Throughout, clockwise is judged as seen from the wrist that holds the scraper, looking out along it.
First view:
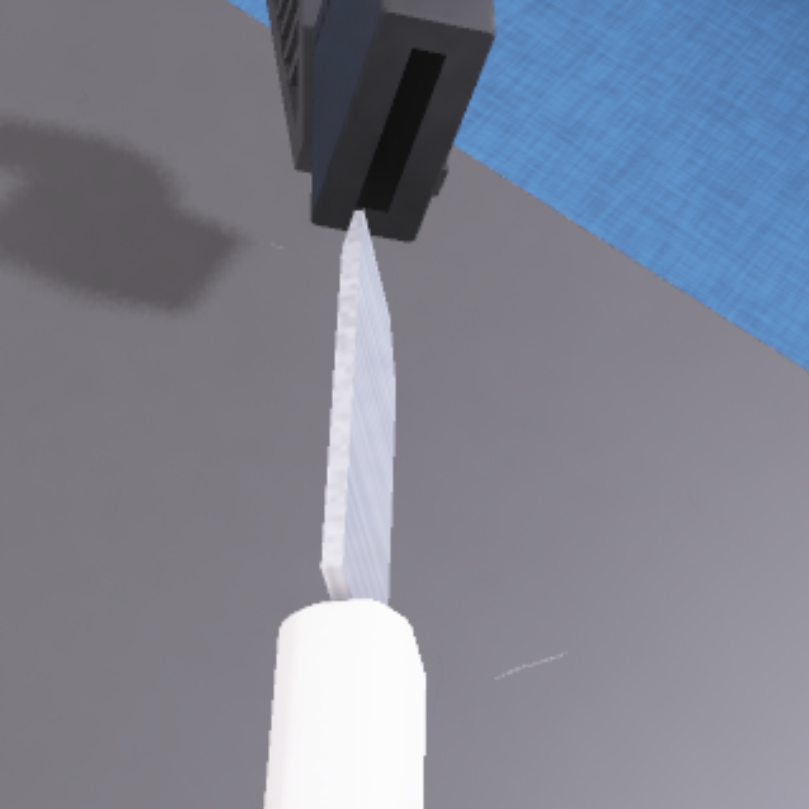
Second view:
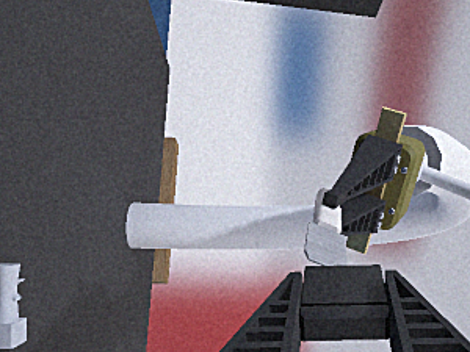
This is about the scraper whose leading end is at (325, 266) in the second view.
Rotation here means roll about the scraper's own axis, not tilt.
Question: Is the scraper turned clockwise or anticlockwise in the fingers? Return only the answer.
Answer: anticlockwise
